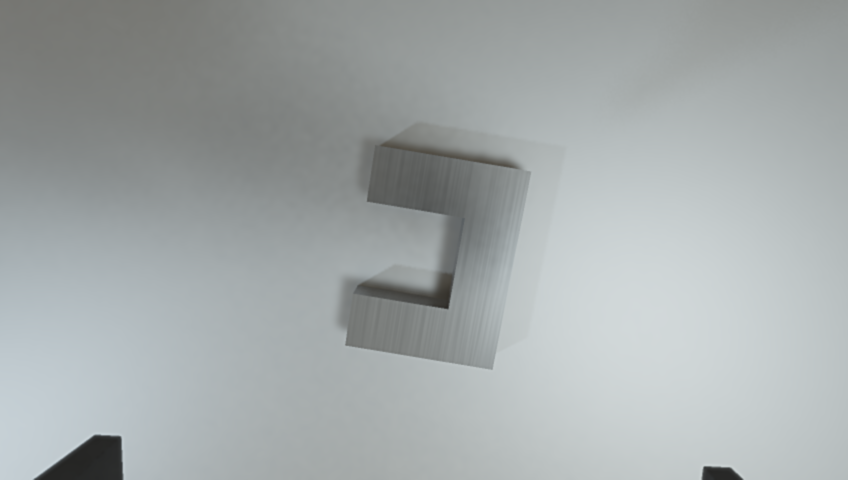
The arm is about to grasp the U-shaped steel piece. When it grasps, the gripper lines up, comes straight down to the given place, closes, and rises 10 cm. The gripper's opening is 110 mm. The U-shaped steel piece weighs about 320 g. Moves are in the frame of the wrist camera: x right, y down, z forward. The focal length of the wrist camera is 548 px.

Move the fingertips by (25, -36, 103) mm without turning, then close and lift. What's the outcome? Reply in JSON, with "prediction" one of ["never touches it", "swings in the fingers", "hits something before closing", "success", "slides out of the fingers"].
{"prediction": "success"}
